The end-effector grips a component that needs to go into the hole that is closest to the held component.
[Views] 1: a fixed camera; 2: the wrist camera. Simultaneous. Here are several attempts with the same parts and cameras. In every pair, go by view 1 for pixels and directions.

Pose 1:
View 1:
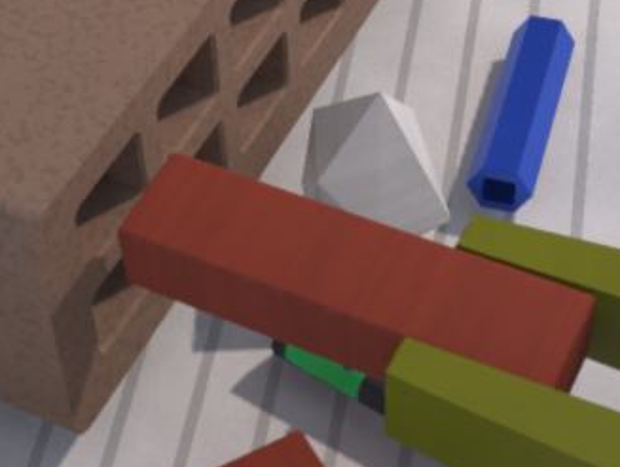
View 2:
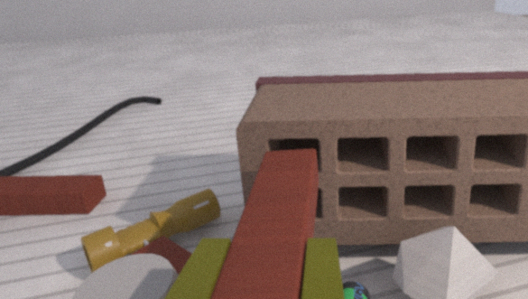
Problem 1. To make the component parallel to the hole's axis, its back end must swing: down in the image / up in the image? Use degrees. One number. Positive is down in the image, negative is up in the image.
0

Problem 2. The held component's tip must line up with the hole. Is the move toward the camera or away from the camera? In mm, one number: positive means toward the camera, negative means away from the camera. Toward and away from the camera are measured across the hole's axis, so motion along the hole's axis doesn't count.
0.0

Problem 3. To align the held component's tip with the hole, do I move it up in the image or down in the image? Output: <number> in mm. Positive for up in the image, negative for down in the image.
0.1

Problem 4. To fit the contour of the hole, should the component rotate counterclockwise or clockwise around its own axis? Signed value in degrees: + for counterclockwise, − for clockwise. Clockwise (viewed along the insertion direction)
-3
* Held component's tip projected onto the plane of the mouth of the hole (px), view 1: (112, 203)

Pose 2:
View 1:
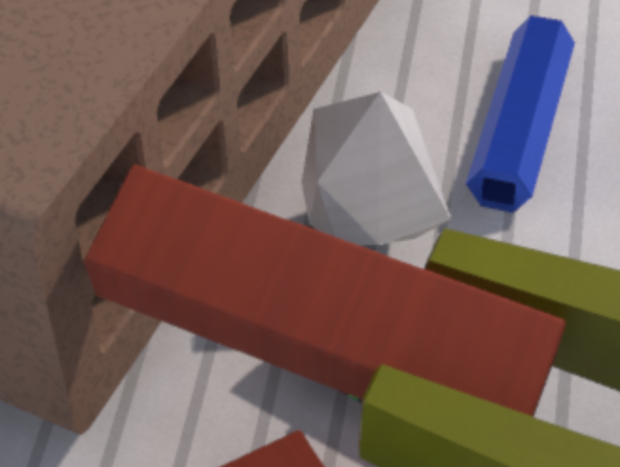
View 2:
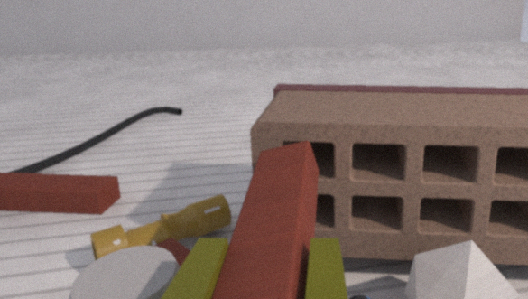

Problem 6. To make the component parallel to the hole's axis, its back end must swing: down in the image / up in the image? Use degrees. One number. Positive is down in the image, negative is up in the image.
0

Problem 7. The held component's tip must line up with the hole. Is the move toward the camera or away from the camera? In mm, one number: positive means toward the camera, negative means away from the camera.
-4.8

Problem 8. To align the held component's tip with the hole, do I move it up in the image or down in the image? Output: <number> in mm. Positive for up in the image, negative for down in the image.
4.1

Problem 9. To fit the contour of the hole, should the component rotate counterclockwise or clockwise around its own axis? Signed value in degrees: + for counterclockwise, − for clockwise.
-14
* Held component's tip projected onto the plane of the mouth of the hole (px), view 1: (92, 222)

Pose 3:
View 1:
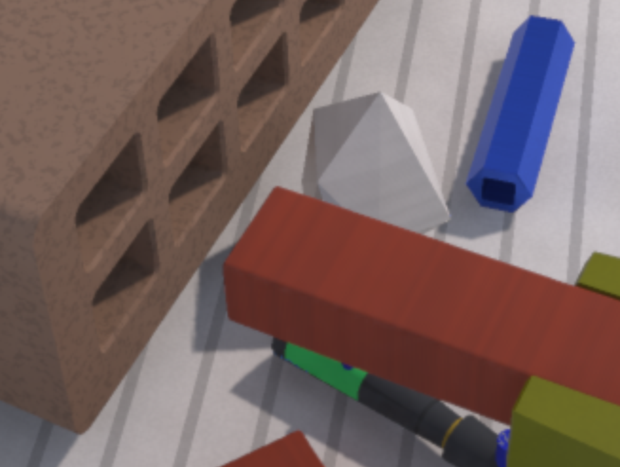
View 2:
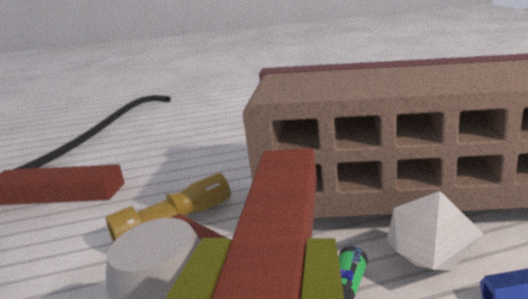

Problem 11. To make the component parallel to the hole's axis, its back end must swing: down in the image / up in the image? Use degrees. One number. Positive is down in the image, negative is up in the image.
0

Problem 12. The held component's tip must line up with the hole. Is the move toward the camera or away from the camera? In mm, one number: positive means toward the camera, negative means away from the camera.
0.2

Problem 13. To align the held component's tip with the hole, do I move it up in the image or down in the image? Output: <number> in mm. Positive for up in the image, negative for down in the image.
-0.1

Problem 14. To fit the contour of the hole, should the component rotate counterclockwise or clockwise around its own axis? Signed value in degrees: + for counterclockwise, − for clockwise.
0
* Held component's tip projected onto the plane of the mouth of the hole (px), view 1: (113, 202)

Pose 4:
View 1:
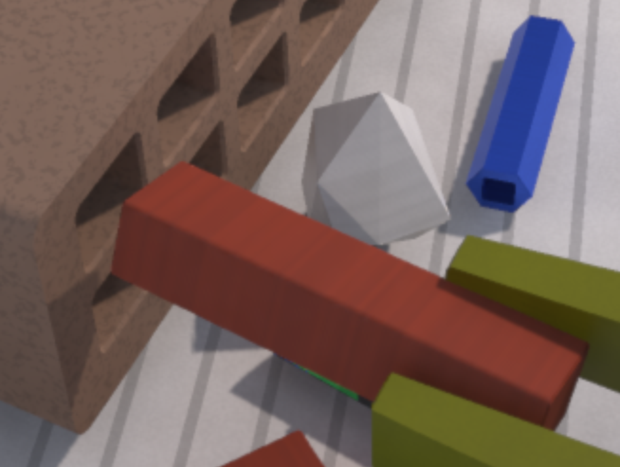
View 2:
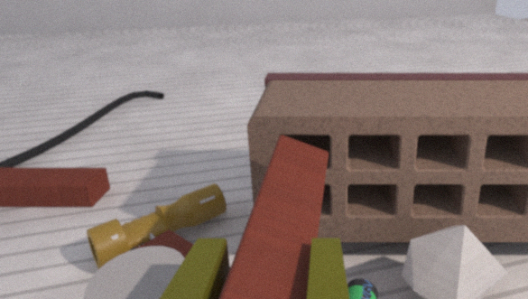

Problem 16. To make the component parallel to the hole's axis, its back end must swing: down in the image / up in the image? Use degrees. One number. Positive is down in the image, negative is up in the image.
-5

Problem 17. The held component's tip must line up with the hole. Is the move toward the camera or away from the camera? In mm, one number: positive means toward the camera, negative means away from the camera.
-2.6

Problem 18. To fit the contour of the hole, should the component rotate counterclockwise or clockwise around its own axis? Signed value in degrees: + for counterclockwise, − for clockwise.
21
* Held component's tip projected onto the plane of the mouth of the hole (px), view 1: (106, 201)
